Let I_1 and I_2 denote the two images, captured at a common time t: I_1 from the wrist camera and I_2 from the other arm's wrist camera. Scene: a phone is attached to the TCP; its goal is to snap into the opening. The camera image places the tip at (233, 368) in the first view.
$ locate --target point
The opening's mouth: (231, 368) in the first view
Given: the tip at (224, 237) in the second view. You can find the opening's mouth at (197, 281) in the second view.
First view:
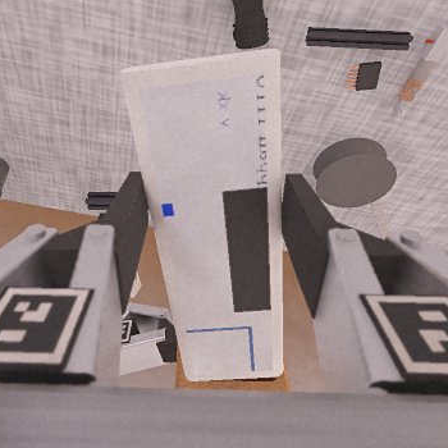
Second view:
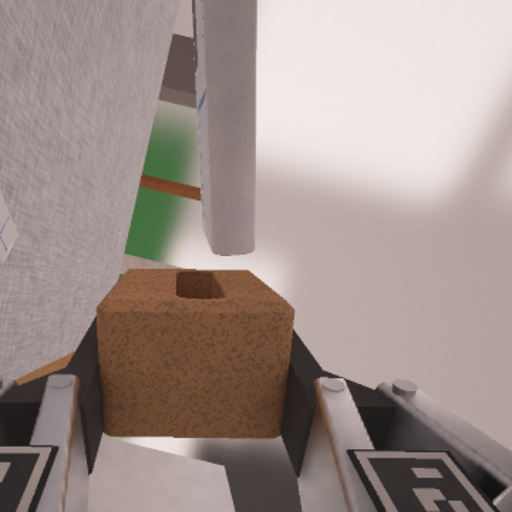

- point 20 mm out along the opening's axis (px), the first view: (233, 344)
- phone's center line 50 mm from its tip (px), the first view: (224, 288)
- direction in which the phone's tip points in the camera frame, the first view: [0.13, 0.88, 0.46]
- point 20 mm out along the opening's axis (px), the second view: (199, 210)
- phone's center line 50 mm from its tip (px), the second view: (219, 17)
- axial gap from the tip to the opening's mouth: 12.7 mm
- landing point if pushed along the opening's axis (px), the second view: (222, 281)
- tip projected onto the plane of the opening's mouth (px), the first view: (232, 383)
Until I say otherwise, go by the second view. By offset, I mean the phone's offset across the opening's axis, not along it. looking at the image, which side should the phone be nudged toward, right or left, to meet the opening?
left
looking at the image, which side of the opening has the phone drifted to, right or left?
right
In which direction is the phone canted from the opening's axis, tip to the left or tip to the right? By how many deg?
right, 5°
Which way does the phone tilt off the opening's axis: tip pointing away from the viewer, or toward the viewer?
away
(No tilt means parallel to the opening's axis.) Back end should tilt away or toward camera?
away
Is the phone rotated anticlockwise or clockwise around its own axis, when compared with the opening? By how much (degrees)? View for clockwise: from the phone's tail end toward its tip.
0°
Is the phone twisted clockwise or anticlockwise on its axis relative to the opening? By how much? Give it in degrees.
0°
